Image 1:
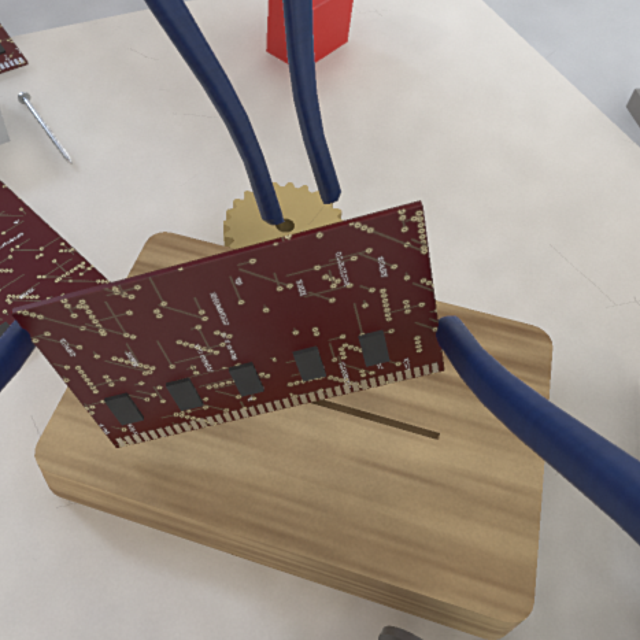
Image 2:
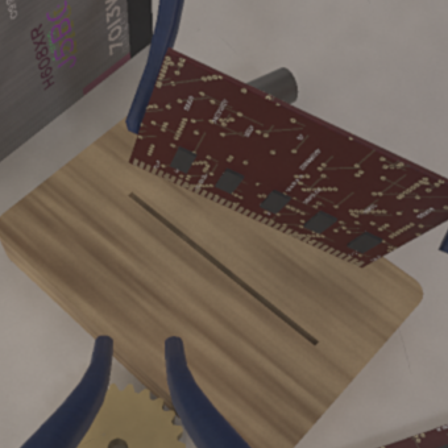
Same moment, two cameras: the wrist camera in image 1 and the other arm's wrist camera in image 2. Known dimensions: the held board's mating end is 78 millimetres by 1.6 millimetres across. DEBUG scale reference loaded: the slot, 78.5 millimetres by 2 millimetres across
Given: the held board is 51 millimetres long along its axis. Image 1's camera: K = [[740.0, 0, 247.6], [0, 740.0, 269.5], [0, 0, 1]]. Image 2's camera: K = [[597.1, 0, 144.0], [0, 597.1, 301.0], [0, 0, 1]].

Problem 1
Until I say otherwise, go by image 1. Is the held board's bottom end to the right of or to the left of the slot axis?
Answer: left

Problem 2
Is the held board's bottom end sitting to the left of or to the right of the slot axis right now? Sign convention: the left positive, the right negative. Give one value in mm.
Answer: 2.0

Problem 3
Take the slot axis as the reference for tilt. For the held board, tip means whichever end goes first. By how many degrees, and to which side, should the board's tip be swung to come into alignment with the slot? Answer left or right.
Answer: 17 degrees, left

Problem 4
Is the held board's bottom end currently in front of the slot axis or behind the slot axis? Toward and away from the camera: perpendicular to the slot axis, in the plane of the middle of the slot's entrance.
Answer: in front

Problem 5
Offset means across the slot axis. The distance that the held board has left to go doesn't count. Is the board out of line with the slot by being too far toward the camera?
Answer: Yes

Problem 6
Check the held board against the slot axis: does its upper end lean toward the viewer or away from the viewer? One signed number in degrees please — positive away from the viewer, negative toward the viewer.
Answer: 3

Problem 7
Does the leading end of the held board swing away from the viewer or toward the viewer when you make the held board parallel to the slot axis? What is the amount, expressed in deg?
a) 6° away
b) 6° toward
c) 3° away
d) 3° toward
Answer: c

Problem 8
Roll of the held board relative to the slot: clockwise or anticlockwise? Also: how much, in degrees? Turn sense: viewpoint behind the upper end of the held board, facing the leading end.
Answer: anticlockwise, 24°

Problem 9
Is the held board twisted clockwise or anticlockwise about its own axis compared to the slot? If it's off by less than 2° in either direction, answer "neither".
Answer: anticlockwise

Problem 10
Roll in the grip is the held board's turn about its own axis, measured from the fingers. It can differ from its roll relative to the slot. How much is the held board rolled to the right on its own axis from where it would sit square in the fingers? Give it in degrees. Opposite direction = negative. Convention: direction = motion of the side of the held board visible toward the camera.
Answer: 6

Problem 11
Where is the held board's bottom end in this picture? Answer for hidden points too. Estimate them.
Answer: x=275, y=408

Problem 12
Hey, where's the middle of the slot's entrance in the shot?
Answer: x=285, y=392

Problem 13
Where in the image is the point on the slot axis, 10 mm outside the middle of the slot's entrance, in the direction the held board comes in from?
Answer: x=288, y=371

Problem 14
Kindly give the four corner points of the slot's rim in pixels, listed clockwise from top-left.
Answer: x=149, y=349, x=434, y=431, x=433, y=438, x=146, y=355

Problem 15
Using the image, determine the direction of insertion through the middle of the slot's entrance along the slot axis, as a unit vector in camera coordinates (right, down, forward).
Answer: [-0.02, 0.63, 0.78]

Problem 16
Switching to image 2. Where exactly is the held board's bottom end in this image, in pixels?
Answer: x=247, y=214

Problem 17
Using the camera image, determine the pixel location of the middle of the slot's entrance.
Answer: x=217, y=263

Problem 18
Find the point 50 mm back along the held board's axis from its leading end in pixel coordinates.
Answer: x=326, y=128

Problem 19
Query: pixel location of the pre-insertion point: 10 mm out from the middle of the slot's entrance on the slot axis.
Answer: x=219, y=247

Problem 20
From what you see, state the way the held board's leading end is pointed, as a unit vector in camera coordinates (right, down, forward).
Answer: [-0.19, 0.24, 0.95]

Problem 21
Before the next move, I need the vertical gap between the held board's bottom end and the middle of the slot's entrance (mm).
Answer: 13.9 mm

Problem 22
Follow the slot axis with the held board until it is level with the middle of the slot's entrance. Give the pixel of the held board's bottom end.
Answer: x=242, y=238

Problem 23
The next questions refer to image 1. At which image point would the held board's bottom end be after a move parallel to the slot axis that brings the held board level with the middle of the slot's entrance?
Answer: x=273, y=435
